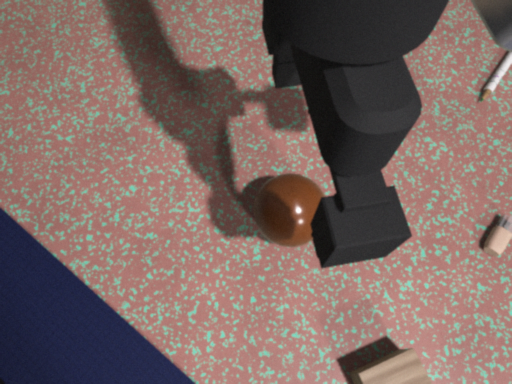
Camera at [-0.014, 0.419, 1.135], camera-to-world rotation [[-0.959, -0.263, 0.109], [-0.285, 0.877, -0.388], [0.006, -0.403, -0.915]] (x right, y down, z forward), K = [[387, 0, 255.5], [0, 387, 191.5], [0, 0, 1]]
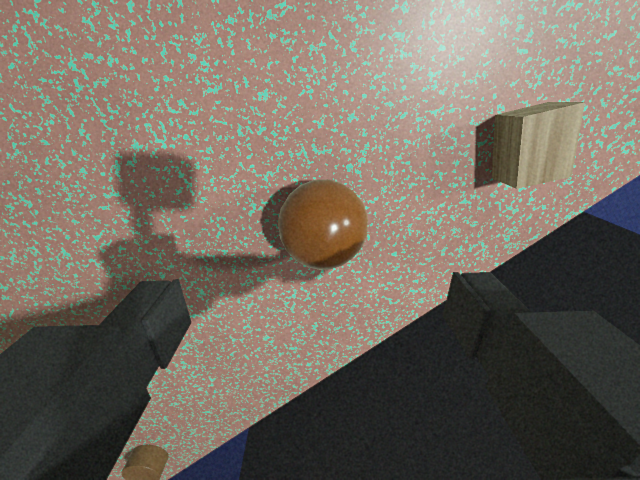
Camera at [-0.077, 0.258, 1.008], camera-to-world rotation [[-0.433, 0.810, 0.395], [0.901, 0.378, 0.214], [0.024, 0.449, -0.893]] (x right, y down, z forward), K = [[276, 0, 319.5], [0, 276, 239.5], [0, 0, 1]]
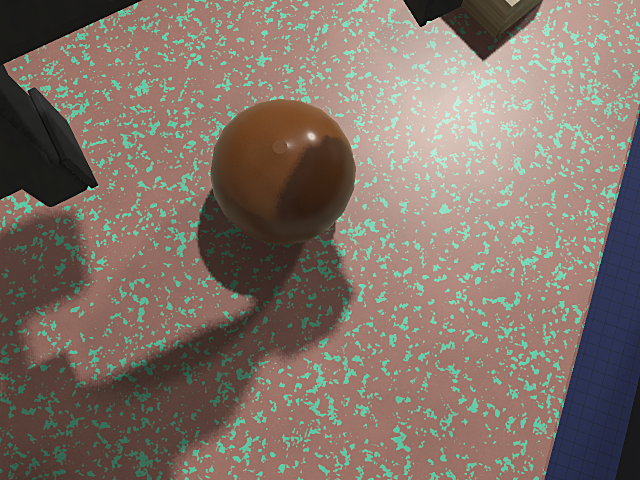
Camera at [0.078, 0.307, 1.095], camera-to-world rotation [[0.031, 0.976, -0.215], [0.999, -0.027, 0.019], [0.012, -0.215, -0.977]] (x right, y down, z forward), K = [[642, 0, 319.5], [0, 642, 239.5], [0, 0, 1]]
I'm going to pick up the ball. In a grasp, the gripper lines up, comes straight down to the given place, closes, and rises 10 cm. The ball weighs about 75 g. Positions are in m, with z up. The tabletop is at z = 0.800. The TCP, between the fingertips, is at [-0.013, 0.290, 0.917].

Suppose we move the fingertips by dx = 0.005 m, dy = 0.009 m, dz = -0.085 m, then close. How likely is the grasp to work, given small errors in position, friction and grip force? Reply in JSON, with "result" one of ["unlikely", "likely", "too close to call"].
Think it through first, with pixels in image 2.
Open fingertips: [247, 232] and [400, 228]
Their height above the table: 0.032 m
Way in: clear.
The fingers overlap it by 0.030 m from their tips.
Width at the pads: 0.061 m
Once gripped, the pads press on it about 10° from head-on.
Weight: about 75 g
Center of mass: [323, 224], 0.004 m horizontally from the middle of where it's gripped
The pads can hold that.
Answer: {"result": "likely"}

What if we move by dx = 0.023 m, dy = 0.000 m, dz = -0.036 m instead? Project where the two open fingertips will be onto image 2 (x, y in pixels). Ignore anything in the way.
[202, 288] and [394, 283]

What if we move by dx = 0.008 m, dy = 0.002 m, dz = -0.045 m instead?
[218, 260] and [406, 255]

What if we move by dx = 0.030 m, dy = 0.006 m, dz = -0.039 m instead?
[210, 299] and [394, 294]

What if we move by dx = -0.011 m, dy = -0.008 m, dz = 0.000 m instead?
[171, 274] and [447, 267]

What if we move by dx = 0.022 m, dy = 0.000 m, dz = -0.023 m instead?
[193, 303] and [401, 298]

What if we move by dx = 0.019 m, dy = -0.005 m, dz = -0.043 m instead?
[200, 273] and [387, 268]

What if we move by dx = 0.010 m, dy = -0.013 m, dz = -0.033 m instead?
[182, 264] and [388, 259]
